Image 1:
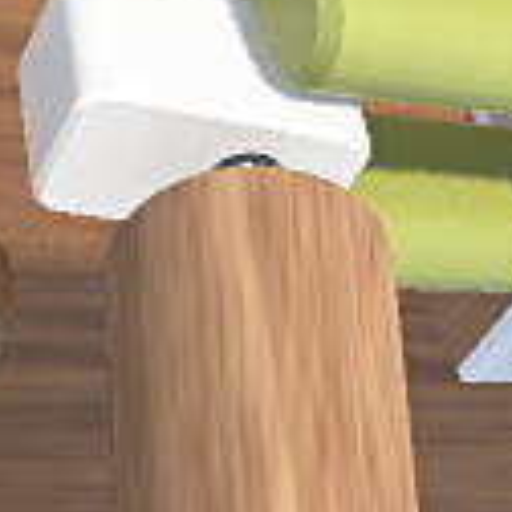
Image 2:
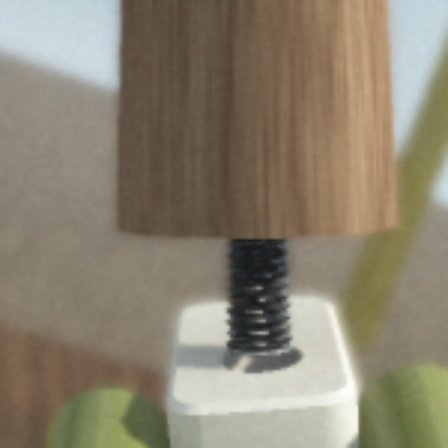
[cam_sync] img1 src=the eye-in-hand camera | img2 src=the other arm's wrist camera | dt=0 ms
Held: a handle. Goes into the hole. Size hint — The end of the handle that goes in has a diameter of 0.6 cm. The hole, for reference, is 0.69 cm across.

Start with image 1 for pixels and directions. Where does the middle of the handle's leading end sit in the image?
[243, 186]
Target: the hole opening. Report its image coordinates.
[243, 181]
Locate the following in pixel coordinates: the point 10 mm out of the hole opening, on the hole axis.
[263, 267]
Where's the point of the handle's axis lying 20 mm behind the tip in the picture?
[254, 353]
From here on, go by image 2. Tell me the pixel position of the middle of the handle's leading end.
[259, 350]
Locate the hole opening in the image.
[260, 357]
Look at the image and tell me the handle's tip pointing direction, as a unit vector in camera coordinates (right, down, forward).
[0.01, 1.00, 0.07]
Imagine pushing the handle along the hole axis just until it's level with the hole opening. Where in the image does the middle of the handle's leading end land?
[260, 357]
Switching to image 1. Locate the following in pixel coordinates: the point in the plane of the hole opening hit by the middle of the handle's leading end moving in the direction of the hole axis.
[242, 181]
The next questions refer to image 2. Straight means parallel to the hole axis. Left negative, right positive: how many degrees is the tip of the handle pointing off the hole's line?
-3°
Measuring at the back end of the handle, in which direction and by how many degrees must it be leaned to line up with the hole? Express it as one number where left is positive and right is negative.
+3°
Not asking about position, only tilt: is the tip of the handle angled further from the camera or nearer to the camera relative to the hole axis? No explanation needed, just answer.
Nearer
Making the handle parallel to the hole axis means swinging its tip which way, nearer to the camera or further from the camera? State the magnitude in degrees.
9° further
